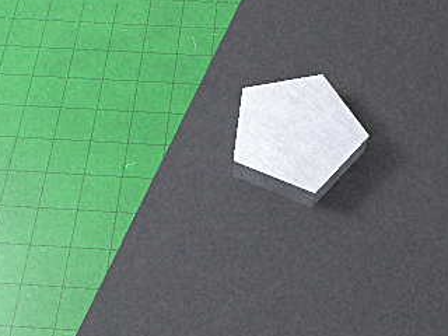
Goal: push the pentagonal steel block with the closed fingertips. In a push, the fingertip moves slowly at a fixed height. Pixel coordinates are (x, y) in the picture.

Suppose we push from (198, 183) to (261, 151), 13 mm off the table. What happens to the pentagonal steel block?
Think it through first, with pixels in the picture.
In the picture, it goes mostly right.
The center of mass is at (295, 137).
The push's line passes through the center of mass.
Pushing right, through the center of mass, slides it with almost no turn.
Answer: It slides along with almost no turn.
